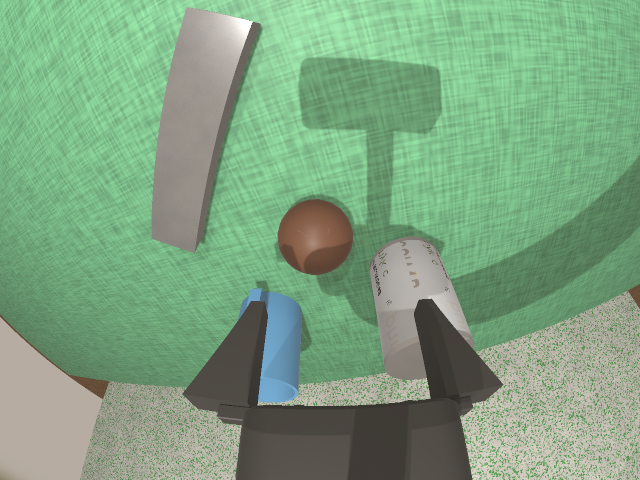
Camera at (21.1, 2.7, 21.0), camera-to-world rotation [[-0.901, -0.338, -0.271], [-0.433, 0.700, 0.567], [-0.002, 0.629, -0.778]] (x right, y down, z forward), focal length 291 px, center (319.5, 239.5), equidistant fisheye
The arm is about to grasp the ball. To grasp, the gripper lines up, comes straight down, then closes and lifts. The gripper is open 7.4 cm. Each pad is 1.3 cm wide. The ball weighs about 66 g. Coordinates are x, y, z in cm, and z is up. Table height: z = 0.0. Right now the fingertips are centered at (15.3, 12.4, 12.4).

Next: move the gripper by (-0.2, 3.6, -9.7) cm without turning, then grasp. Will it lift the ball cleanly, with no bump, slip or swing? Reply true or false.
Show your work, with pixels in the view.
Open fingertips: (270, 237) and (362, 237)
Their height above the table: 2.7 cm
Way in: clear.
The fingers overlap it by 3.2 cm from their tips.
Width at the pads: 5.8 cm
Once gripped, the pads press on it head-on.
Weight: about 66 g
Center of mass: (315, 237), 0.3 cm horizontally from the middle of where it's gripped
The pads can hold that.
Answer: true

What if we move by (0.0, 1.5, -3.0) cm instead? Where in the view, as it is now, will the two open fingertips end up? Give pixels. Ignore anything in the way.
(264, 282) and (389, 281)

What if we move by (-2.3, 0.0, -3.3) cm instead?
(310, 274) and (431, 272)
